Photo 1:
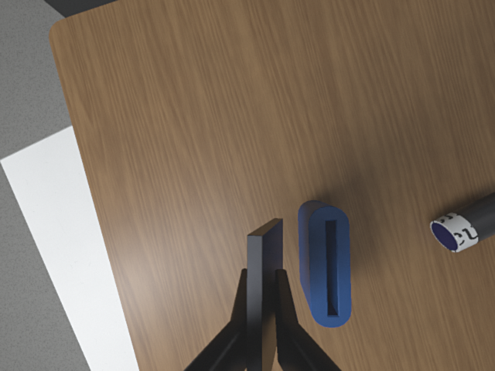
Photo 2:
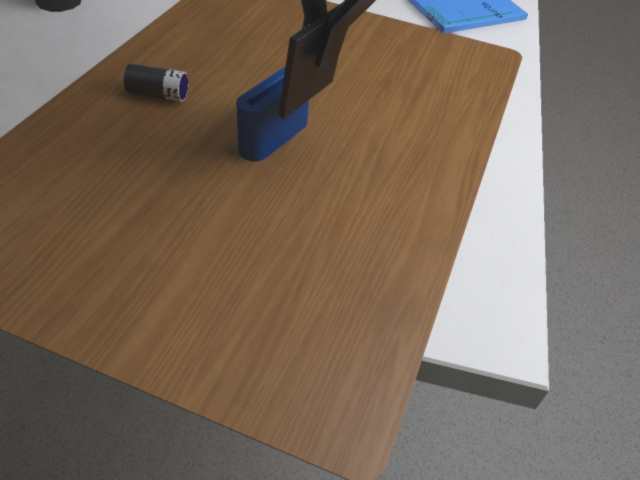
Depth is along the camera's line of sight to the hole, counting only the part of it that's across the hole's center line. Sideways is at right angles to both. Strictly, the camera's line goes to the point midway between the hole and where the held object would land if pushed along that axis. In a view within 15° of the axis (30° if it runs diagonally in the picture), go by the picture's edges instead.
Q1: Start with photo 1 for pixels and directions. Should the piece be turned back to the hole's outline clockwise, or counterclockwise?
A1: counterclockwise

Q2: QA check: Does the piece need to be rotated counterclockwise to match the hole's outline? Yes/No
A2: Yes

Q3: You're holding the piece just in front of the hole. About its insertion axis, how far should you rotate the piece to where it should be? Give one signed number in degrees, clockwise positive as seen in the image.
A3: -1.7°

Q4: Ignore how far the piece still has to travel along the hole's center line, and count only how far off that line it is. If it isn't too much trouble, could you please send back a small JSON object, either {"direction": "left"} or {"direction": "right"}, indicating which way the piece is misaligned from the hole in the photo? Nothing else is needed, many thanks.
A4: {"direction": "left"}

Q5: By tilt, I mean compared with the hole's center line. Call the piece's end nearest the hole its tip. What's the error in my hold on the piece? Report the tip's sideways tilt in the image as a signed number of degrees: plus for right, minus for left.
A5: 7.5°

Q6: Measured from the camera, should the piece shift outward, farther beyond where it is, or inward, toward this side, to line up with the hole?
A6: Outward

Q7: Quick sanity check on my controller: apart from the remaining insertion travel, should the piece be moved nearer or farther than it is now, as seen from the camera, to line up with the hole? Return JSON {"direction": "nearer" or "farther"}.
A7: {"direction": "farther"}

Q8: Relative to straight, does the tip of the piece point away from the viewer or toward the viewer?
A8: away

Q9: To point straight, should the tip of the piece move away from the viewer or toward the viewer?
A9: toward

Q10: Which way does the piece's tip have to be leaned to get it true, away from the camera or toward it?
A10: Toward
